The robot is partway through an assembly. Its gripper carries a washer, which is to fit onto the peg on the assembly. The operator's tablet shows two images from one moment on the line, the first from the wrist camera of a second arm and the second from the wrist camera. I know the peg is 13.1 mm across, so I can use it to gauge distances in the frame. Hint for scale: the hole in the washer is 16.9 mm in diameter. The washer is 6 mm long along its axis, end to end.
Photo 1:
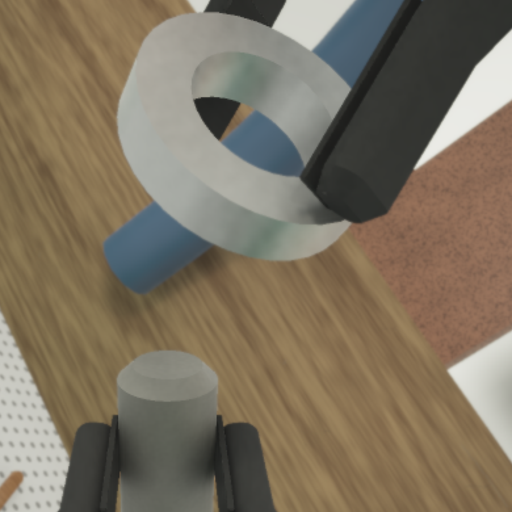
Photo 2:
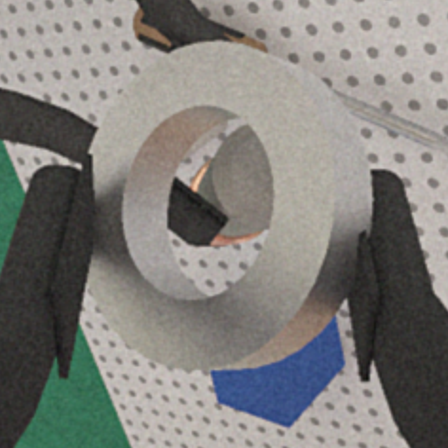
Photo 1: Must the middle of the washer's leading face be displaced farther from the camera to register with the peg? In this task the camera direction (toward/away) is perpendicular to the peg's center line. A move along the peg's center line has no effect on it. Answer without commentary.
yes

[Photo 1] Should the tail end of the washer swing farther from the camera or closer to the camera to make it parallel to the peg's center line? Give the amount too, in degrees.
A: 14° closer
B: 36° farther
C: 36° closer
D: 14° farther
B

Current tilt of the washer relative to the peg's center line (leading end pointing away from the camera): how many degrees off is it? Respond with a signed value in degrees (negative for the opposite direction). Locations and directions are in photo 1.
36

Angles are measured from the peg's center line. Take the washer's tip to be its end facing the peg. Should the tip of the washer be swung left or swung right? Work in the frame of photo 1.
It should be swung right.

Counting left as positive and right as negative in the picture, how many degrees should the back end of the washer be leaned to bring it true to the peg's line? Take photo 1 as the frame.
22°

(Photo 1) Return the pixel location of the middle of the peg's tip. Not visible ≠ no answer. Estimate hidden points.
[167, 364]

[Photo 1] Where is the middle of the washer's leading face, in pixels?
[239, 154]

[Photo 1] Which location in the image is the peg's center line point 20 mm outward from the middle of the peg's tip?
[168, 206]

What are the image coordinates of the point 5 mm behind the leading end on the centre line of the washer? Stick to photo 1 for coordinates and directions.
[260, 121]

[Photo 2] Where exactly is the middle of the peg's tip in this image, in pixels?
[268, 172]

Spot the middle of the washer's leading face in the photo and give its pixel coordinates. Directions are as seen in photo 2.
[237, 208]

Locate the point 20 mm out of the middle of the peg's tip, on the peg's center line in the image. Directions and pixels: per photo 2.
[290, 156]

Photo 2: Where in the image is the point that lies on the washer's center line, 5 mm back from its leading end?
[203, 202]

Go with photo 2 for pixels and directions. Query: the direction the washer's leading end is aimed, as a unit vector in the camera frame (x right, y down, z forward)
[0.60, 0.18, 0.78]

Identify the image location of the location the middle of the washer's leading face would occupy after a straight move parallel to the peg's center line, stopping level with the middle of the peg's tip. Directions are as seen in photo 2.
[219, 218]

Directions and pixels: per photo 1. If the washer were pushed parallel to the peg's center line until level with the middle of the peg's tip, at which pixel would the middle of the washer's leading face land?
[229, 368]

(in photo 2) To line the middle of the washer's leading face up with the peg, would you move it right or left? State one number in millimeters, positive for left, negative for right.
-5.8
